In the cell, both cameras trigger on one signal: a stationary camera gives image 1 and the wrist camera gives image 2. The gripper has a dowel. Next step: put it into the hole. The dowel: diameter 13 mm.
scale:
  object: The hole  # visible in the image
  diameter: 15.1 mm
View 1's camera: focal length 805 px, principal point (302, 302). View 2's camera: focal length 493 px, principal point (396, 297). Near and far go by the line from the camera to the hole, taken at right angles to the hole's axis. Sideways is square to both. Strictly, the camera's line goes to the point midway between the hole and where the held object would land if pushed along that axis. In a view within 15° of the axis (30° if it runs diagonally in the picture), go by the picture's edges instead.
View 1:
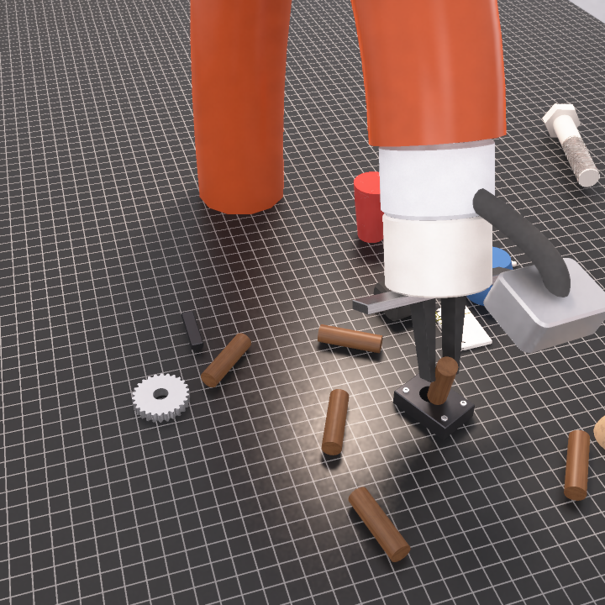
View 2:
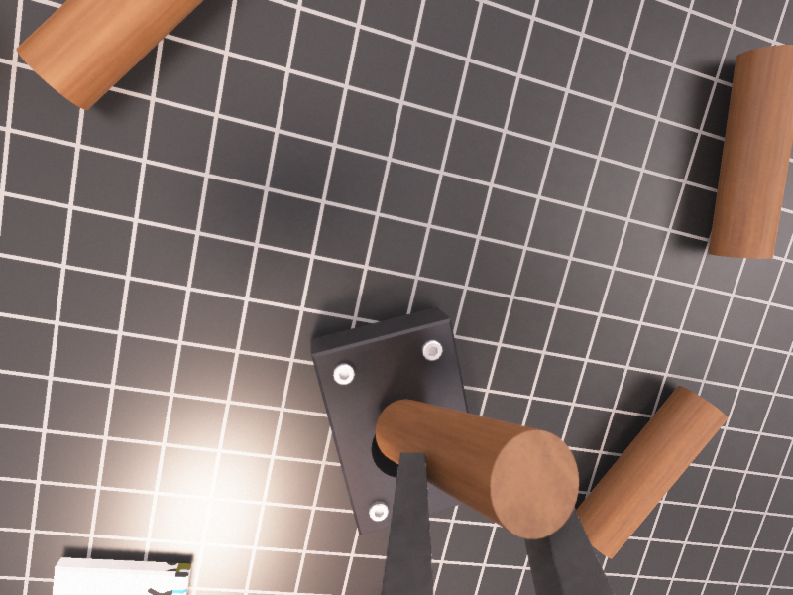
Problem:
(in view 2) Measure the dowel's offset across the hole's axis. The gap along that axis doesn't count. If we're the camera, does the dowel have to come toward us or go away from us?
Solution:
away from us
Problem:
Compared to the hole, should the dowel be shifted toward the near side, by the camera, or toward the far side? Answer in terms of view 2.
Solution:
Toward the far side, 5 mm.
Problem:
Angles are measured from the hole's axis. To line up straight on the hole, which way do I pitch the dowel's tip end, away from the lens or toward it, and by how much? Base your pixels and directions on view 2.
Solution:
Toward the lens, 13°
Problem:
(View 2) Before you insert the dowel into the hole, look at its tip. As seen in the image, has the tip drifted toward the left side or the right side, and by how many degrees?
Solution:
The left side, 16 degrees
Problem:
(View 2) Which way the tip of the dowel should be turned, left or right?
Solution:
It should be turned to the right.
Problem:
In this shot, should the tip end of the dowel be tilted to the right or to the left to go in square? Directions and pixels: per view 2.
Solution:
It should be tilted to the right.
